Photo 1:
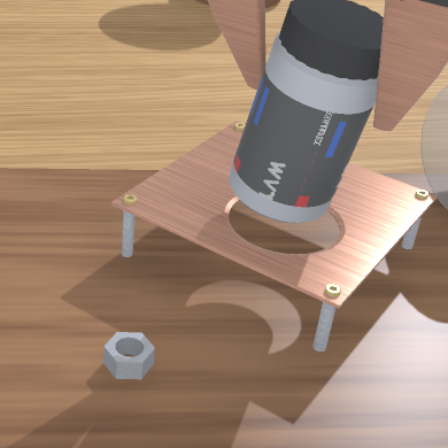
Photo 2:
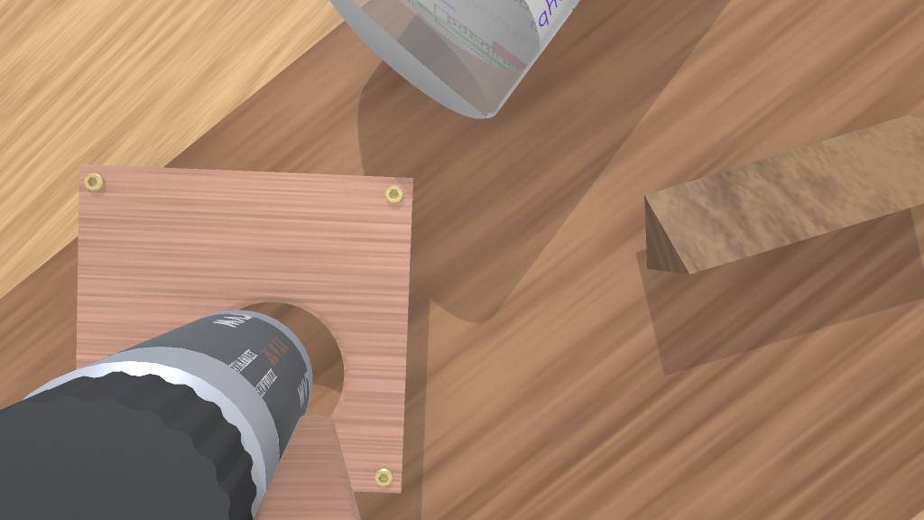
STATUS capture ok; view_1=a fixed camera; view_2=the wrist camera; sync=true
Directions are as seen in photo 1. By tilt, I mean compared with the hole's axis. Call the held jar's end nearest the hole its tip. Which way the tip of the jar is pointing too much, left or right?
It points too much to the left.
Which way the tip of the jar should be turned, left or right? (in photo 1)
It should be turned to the right.
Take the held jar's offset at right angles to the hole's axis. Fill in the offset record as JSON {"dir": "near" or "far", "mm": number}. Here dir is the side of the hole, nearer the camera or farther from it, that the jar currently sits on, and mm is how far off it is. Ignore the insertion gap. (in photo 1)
{"dir": "far", "mm": 3}
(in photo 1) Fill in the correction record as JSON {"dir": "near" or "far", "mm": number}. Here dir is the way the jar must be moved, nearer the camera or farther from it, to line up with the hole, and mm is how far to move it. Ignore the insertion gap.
{"dir": "near", "mm": 3}
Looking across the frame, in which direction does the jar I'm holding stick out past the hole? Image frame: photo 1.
To the left.
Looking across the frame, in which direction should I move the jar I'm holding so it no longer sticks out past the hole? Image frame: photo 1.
To the right.
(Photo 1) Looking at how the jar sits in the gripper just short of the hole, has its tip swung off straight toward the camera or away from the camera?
Its tip has swung 3° away from the camera.
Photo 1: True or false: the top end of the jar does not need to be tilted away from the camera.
False
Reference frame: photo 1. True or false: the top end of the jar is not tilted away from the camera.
True
